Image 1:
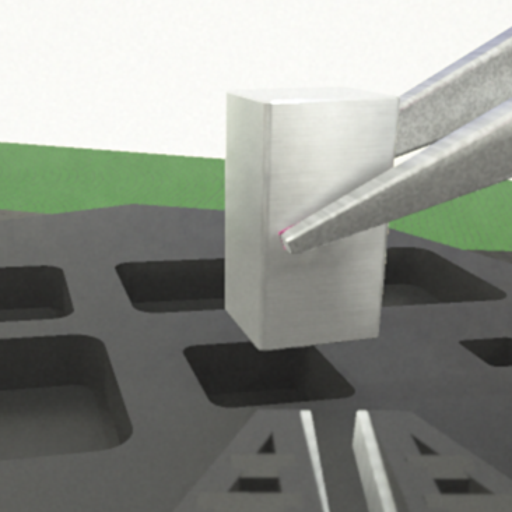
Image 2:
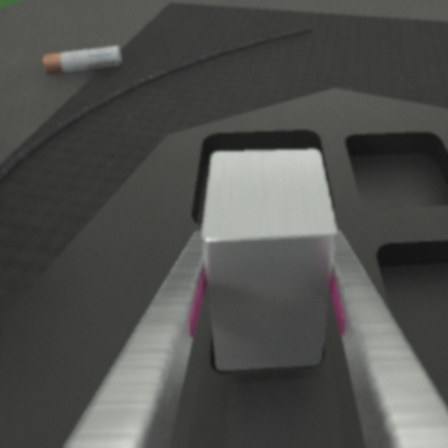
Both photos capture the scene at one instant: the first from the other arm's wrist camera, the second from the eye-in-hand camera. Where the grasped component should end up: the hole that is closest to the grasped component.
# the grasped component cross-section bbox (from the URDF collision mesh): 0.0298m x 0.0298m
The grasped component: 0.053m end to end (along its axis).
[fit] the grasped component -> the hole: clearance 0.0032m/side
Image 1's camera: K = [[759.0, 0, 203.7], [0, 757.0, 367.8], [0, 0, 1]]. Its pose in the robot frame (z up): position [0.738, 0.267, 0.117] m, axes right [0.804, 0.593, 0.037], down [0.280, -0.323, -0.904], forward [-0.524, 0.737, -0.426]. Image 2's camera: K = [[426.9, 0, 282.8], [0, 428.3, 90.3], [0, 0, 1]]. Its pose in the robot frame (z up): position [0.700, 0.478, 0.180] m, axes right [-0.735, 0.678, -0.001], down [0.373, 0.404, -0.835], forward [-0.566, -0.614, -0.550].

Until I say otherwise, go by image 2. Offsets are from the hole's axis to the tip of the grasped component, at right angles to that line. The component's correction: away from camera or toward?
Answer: Away from the camera.
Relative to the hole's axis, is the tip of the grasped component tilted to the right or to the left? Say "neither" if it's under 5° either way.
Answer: neither
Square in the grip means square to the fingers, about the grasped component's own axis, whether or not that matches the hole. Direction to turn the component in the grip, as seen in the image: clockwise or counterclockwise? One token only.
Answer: clockwise
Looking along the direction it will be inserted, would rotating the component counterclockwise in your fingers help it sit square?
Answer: No
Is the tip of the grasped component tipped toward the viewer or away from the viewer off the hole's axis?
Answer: toward
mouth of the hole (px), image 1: (265, 369)
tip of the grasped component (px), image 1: (298, 322)
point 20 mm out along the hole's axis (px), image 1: (271, 294)
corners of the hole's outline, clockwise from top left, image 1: (178, 346), (306, 337), (362, 396), (213, 409)
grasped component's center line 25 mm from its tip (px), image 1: (302, 222)
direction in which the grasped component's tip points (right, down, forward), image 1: [0.01, 0.91, 0.42]
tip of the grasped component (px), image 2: (267, 316)
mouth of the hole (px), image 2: (266, 313)
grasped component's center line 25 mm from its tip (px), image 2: (267, 264)
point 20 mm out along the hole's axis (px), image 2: (264, 278)
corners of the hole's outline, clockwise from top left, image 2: (216, 268), (312, 263), (326, 367), (208, 375)
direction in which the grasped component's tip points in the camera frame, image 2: [-0.02, 0.86, 0.51]
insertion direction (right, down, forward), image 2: [0.00, 0.84, 0.55]
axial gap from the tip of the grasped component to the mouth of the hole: 12.0 mm
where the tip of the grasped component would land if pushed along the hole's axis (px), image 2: (268, 337)
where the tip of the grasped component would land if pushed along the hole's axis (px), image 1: (293, 366)
